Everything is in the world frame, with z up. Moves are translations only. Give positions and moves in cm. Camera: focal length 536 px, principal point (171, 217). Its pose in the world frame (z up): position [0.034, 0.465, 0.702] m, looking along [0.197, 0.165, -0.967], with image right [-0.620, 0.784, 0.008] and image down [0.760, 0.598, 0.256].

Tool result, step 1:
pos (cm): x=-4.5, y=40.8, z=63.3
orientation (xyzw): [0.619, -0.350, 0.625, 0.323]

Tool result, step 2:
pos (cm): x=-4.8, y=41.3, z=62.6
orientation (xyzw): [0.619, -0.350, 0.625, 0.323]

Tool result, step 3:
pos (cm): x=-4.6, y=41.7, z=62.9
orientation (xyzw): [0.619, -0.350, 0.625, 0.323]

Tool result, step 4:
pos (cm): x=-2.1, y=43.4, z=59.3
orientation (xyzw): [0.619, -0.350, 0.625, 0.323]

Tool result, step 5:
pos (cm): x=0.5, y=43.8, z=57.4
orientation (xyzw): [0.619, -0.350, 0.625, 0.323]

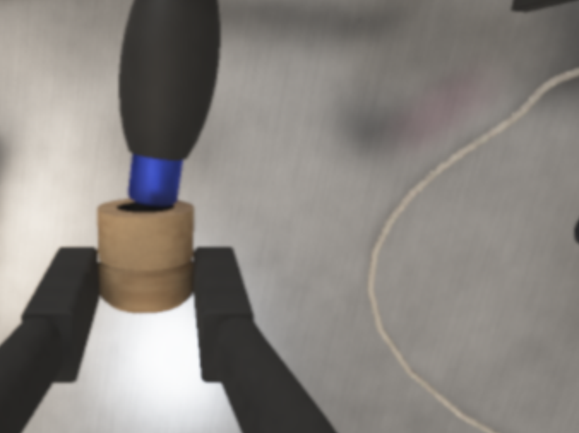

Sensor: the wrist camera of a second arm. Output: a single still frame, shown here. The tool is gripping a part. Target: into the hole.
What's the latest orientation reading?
[0.619, -0.350, 0.625, 0.323]
